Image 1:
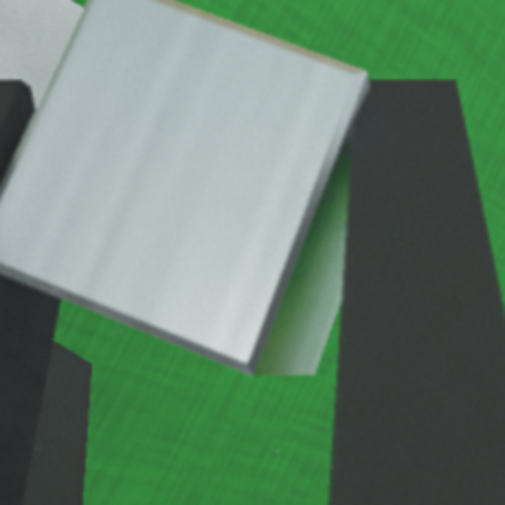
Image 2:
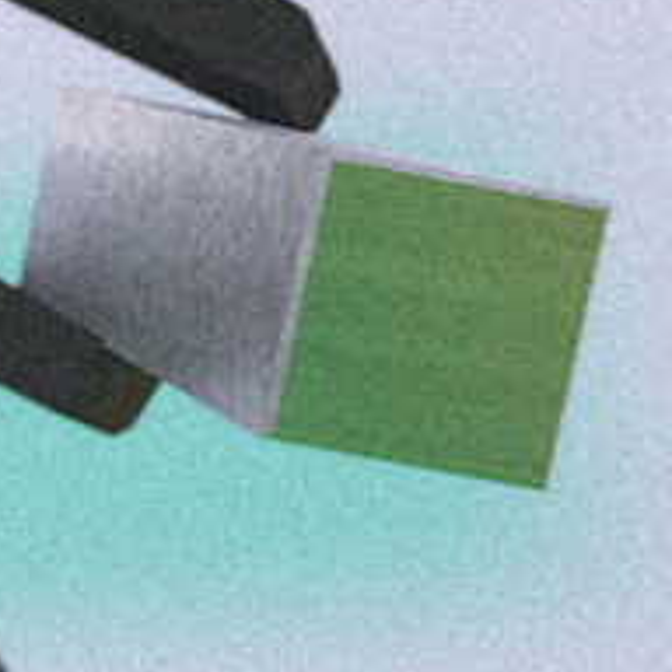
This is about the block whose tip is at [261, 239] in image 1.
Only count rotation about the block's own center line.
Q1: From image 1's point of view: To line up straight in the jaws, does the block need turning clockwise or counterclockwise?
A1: counterclockwise
